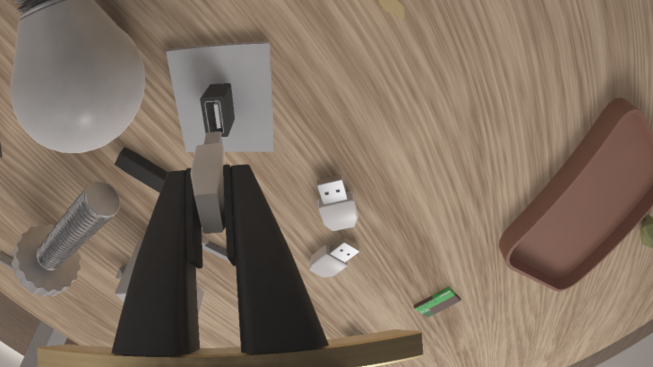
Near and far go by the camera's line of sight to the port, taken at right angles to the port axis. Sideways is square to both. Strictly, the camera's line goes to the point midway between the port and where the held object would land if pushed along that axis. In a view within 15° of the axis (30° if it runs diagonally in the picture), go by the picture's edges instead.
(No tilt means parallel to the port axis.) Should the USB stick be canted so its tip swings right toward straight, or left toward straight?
Right

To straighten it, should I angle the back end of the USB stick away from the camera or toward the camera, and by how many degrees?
Away from the camera, 5 degrees

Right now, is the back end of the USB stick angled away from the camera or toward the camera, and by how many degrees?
Toward the camera, 5 degrees

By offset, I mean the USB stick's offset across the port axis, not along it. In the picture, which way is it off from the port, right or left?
right

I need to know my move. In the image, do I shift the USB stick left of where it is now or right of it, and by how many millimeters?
Left of it, 5 mm

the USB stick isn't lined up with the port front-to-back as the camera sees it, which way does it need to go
back, away from the camera

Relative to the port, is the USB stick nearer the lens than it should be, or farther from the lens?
Nearer

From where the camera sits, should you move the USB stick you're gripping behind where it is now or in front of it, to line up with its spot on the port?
Behind
